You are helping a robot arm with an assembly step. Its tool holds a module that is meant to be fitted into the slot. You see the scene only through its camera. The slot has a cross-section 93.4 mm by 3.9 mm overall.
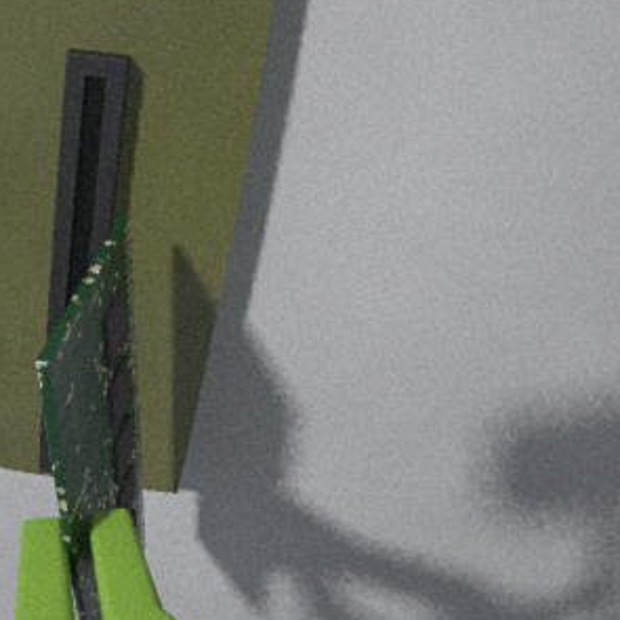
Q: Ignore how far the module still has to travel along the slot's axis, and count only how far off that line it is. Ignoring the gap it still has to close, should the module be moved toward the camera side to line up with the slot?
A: Yes
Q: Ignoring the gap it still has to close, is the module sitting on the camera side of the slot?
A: No
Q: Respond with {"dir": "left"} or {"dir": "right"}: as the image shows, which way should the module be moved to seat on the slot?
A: {"dir": "left"}
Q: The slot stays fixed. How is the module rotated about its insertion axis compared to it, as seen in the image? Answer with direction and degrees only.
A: counterclockwise 9 degrees
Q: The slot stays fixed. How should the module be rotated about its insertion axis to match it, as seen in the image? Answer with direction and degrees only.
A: clockwise 9 degrees
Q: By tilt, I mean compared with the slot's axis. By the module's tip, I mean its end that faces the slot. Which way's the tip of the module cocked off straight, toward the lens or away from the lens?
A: Toward
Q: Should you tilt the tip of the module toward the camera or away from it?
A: away
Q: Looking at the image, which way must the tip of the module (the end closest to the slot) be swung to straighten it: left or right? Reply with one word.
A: left
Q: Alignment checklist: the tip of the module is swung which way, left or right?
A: right
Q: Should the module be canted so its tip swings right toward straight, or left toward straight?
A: Left
